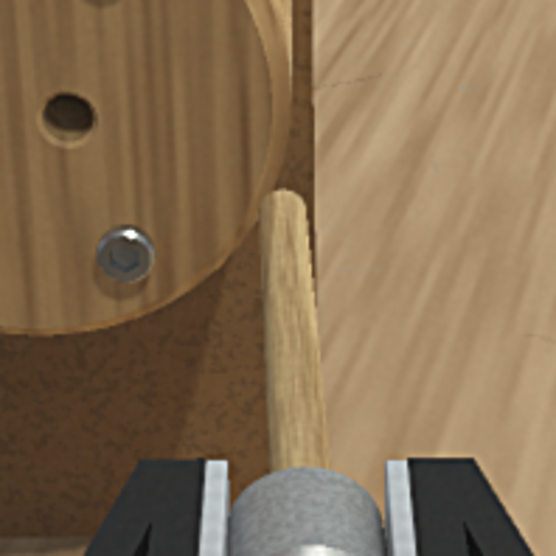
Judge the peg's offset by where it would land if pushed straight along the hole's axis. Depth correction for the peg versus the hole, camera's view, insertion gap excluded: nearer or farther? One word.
nearer
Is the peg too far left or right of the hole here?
right
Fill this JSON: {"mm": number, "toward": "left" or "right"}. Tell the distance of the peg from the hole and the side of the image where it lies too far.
{"mm": 21, "toward": "right"}
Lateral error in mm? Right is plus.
21 mm
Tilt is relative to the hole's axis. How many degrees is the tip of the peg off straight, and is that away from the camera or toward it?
2°, away from the camera
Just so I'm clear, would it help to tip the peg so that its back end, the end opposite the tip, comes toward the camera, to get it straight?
No
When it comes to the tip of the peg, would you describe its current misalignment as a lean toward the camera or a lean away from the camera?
Away
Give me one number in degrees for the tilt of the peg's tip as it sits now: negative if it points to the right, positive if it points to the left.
+2°
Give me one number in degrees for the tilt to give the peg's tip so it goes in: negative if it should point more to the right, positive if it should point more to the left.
-2°
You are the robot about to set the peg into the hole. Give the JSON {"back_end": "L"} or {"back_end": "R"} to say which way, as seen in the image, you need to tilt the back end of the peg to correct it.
{"back_end": "L"}
